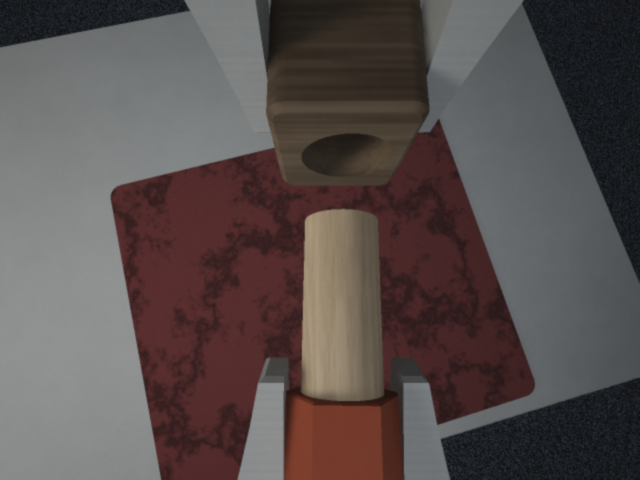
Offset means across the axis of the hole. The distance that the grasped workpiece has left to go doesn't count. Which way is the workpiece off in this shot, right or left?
It's off to the left.

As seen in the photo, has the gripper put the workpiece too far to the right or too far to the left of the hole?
It has put it too far to the left.

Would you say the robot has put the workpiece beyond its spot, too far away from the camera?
Yes

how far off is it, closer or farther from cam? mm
farther, 5.9 mm

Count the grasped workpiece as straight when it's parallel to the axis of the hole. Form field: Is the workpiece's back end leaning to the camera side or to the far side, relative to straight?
The back end leans 2° to the camera side.
